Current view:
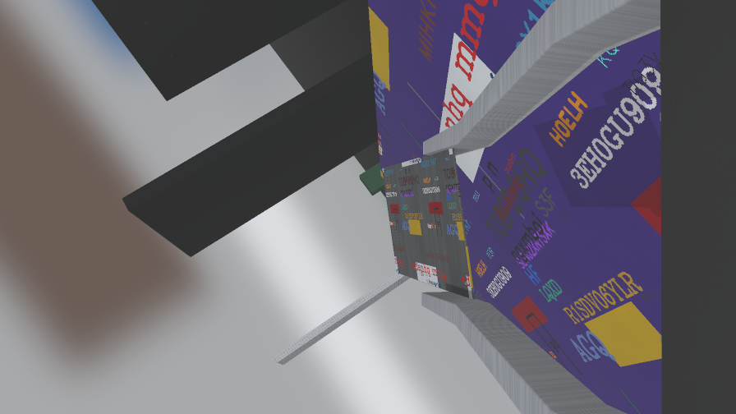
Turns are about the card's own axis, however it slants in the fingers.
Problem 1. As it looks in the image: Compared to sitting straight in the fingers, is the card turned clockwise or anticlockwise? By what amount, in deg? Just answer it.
anticlockwise, 9 deg
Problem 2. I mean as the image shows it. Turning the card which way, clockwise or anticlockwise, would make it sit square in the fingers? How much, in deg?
clockwise, 9 deg
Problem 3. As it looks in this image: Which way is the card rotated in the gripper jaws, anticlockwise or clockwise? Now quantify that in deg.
anticlockwise, 9 deg
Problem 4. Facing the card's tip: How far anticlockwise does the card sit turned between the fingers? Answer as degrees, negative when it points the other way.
-9
